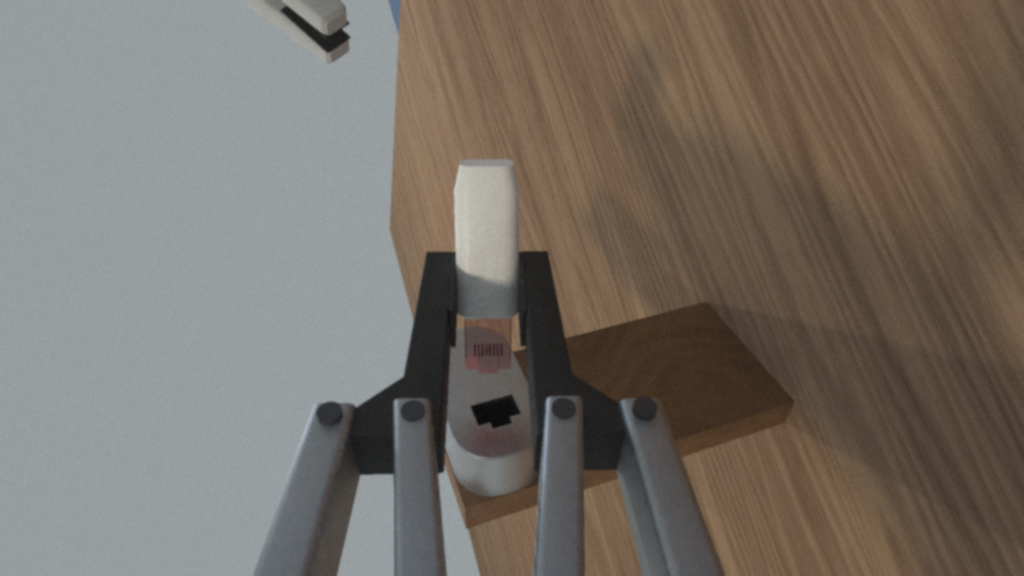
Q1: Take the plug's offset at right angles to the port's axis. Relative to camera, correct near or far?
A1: Near
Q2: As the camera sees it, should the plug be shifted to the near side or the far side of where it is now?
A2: the near side
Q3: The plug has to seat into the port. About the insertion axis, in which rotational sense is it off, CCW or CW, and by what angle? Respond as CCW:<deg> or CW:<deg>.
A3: CW:18
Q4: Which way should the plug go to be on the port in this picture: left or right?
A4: right
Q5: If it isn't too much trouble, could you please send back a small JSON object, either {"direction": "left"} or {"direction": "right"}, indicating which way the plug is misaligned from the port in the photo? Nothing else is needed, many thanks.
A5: {"direction": "left"}
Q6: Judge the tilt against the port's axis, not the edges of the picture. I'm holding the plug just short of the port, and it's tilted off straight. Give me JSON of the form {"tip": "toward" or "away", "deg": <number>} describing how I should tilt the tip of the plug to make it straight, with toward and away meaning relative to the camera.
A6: {"tip": "away", "deg": 20}
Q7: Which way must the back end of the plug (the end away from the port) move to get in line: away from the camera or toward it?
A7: Toward it
